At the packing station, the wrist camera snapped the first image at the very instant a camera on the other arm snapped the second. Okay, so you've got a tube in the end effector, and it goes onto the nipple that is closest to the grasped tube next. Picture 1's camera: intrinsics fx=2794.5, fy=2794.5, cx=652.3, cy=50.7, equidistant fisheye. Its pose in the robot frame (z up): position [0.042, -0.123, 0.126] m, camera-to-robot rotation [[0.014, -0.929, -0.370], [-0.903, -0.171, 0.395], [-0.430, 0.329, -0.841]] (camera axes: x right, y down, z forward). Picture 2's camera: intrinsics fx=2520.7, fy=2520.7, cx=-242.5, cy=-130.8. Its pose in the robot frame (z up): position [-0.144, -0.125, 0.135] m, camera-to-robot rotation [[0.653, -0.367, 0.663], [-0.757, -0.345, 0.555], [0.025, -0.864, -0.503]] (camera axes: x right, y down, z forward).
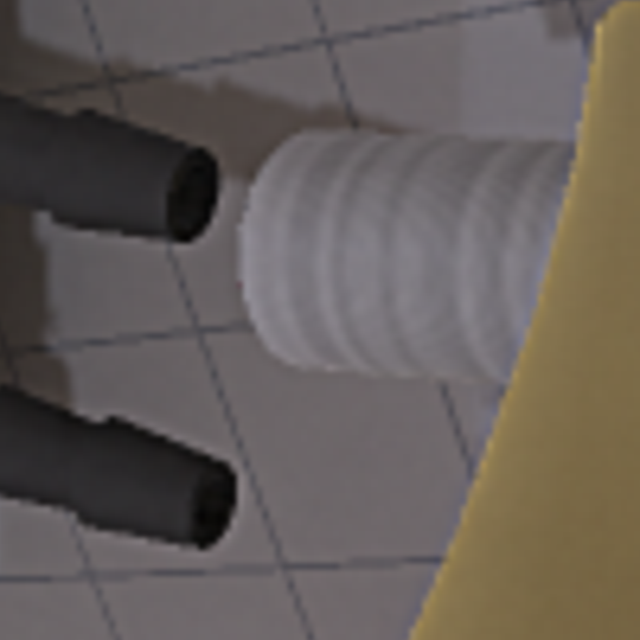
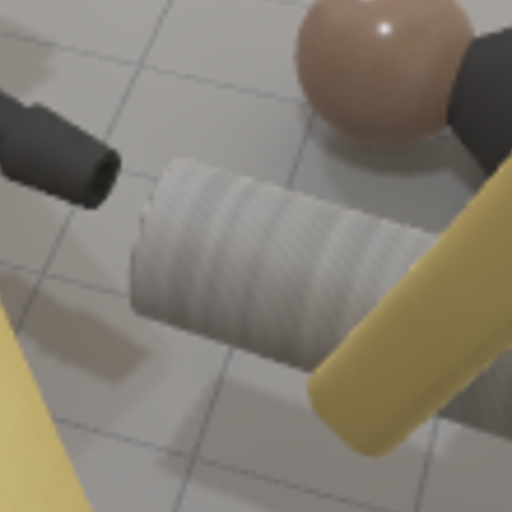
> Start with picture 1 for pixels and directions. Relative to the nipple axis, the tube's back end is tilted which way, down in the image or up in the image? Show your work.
Leading end at [307, 248]
10 mm back along its center line: [480, 260]
If it were straight, that would be at [488, 291]
The difference has a component of 29.1 px up in the image
At about 21.37 px/mm, that's 29.1 / 21.37 = 1.4 mm
Its back end leans asin(1.4 / 10) = 8° that way, so its leading end points down in the image
So: Up
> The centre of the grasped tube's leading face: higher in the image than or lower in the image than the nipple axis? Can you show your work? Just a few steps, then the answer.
Leading end at [307, 248], nipple at [193, 196]
Gap along the axis ≈ 6.1 mm
Pushed straight on, it lands at [203, 223]
Its miss has a component of 24.5 px down in the image
Scale that way ≈ 20.27 px/mm
Offset = 24.5 / 20.27 = 1.2 mm
So: Lower
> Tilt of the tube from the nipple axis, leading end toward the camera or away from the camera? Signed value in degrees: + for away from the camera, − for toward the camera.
7
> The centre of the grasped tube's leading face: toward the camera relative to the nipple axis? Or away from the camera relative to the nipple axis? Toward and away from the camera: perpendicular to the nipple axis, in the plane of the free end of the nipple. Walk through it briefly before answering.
Picture 1: leading end at [307, 248], nipple at [193, 196]
Picture 2: leading end at [158, 235], nipple at [102, 180]
Let g be the gap along the axis, d the offset away from picture 1's camera, and s the offset downward in picture 1
s ≈ 1.2 mm
In picture 1 it looks 6.0 mm out along the axis: 0.85 g + 0.53 d = 6.0
In picture 2 it looks 1.7 mm across the axis (down is positive): 0.98 d + 0.19 s = 1.7
Solving: g = 6.1 mm, d = 1.5 mm
So: Away
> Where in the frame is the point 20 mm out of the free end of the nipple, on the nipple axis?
[555, 280]
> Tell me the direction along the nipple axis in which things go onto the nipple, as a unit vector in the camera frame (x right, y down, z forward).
[-0.90, -0.17, 0.39]
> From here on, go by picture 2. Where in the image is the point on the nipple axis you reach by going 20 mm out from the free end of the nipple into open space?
[347, 302]
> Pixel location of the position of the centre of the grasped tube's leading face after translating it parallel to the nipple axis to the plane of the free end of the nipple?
[87, 199]
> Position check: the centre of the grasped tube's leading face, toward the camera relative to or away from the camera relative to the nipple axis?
Toward
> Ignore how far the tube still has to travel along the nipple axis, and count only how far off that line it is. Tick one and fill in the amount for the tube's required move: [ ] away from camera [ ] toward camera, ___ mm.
Away from camera, 0.9 mm
